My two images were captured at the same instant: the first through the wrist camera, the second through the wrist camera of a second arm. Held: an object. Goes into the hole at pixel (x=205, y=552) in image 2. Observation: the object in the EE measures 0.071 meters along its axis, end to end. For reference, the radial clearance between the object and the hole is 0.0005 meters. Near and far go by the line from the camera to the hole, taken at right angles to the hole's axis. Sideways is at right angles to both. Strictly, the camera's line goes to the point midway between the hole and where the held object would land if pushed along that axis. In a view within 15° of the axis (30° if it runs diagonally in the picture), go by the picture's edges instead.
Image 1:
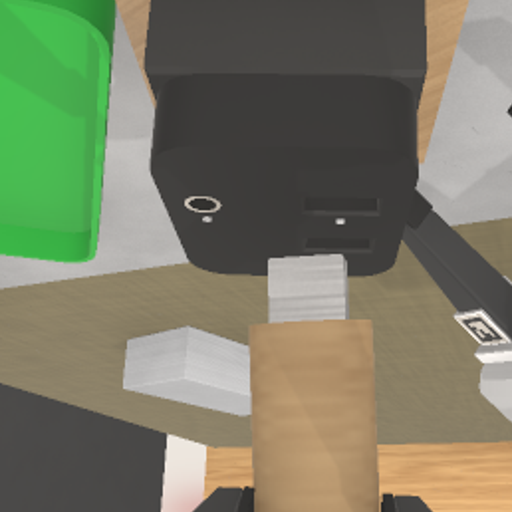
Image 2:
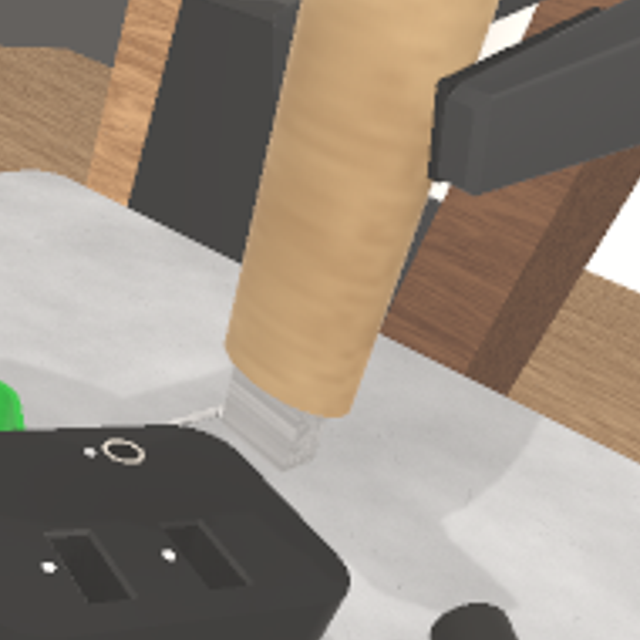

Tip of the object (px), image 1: (307, 258)
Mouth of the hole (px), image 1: (341, 206)
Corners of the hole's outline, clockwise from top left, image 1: (304, 198), (379, 199), (377, 214), (304, 213)
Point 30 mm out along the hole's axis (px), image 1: (339, 338)
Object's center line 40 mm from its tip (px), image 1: (314, 460)
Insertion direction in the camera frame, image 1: [0.03, -0.95, 0.30]
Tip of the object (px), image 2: (265, 442)
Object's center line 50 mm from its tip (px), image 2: (362, 104)
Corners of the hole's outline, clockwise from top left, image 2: (163, 524), (199, 521), (249, 582), (211, 586)
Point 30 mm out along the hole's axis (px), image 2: (275, 387)
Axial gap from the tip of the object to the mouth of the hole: 16 mm
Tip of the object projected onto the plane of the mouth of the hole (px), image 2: (230, 523)
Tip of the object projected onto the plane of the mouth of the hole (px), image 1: (309, 186)

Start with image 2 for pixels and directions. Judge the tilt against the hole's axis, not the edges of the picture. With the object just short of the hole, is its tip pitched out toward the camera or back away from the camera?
Back away from the camera

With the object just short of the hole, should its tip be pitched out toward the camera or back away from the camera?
Out toward the camera

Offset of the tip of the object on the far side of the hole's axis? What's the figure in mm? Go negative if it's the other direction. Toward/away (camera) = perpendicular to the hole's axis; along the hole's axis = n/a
11

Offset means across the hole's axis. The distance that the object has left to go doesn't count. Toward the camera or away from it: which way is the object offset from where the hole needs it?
Away

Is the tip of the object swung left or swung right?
It's swung right.

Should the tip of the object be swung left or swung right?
It should be swung left.

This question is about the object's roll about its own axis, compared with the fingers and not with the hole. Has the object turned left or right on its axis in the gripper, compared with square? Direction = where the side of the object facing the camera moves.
Right

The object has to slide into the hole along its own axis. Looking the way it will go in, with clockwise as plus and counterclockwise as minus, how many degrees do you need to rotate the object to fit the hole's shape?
+9°

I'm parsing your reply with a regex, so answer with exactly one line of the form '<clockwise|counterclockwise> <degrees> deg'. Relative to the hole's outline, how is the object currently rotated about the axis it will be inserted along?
counterclockwise 9 deg

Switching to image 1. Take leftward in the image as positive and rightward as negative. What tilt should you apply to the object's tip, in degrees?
-3°

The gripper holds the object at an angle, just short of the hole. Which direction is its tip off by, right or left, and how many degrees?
Left, 3 degrees
